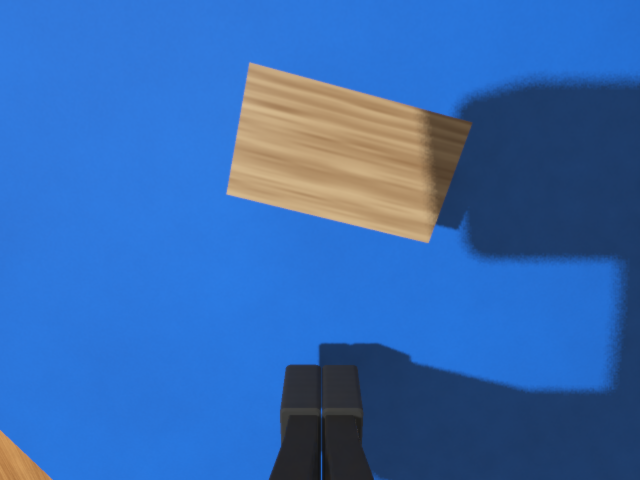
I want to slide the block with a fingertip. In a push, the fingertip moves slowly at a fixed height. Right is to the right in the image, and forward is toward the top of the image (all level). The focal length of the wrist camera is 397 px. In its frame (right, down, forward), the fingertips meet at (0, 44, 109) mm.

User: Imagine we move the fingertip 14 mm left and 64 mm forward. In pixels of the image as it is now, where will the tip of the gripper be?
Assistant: (260, 168)

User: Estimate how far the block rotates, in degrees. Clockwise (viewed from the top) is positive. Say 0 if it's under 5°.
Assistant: 38
